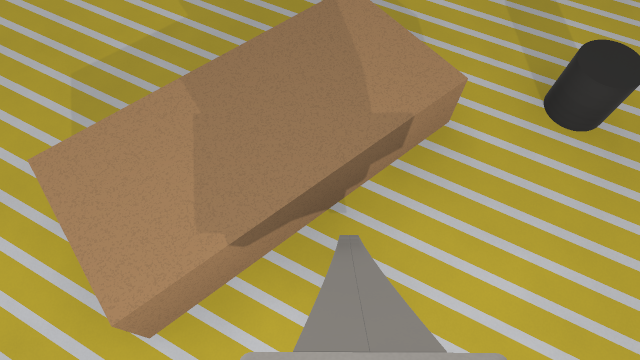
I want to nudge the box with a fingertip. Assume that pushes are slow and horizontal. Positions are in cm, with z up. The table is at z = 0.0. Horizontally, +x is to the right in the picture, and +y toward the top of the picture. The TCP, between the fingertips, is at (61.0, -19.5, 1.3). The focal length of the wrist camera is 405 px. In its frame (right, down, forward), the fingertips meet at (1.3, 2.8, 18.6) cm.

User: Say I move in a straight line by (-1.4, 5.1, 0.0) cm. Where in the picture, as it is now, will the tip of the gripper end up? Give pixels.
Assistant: (318, 148)

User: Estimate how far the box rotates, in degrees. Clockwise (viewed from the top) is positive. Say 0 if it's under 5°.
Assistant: -15

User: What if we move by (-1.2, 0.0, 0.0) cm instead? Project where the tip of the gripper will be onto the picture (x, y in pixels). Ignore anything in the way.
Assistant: (323, 241)

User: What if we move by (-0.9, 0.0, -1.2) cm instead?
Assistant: (329, 250)

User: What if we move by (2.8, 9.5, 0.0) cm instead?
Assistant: (391, 81)

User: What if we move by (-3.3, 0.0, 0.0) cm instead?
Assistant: (276, 242)
